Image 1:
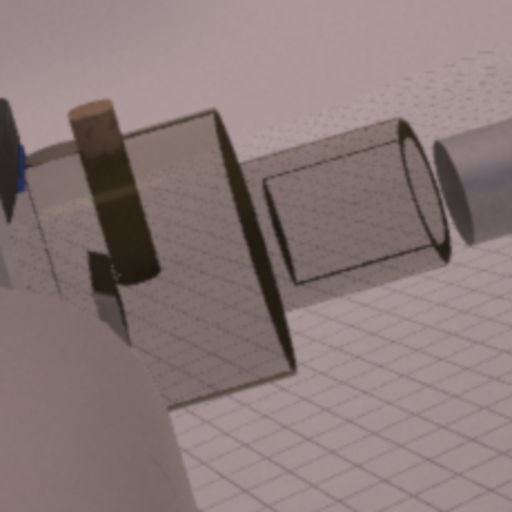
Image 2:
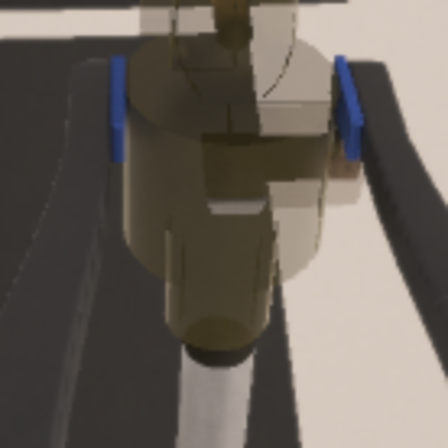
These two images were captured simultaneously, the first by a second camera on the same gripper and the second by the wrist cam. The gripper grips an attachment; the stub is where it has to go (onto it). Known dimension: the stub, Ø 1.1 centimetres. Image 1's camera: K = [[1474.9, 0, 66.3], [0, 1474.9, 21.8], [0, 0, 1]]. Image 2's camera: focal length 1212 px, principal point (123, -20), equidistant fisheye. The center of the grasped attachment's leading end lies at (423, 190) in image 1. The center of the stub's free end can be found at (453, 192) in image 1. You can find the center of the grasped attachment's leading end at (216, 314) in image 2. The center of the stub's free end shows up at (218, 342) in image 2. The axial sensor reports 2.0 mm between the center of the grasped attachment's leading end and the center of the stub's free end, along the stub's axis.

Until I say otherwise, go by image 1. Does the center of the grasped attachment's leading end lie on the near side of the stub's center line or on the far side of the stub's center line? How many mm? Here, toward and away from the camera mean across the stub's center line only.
3.9 mm to the far side

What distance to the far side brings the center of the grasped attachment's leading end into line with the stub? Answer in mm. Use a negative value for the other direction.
-3.9

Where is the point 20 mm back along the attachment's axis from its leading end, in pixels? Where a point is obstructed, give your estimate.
(237, 244)

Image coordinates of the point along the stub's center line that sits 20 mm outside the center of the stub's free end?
(261, 248)

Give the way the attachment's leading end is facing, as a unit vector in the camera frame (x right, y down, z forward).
[0.96, -0.28, -0.01]

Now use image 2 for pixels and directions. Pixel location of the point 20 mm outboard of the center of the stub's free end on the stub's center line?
(225, 245)

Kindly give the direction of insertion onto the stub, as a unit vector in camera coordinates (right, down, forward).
[0.00, 0.87, 0.50]

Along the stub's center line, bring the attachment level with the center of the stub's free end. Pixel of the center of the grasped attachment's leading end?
(216, 323)

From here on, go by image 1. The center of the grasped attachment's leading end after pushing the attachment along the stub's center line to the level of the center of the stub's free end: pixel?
(442, 184)
